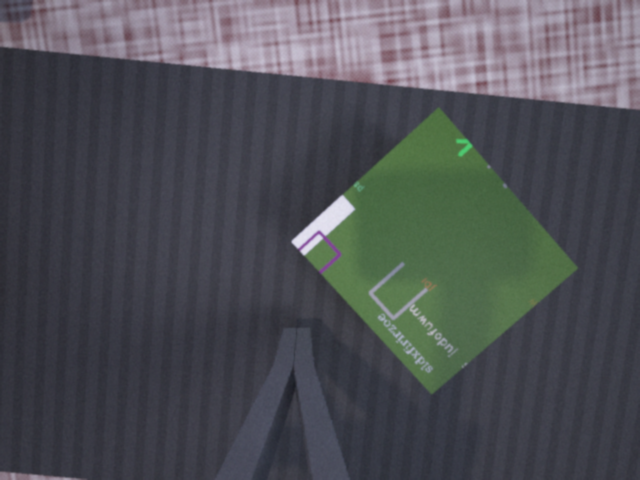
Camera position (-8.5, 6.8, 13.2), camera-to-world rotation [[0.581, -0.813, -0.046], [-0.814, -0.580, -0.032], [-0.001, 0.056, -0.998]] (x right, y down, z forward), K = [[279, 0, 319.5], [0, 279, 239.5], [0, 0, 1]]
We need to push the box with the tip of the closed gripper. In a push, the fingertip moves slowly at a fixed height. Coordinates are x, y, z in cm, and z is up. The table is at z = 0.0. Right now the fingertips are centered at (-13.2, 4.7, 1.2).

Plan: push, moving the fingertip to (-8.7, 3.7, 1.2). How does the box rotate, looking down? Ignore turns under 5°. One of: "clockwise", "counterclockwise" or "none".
none

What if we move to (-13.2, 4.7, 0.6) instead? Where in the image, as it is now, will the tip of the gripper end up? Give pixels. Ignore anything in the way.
(298, 335)

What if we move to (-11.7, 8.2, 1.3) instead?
(250, 265)

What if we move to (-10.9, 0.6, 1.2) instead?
(403, 351)
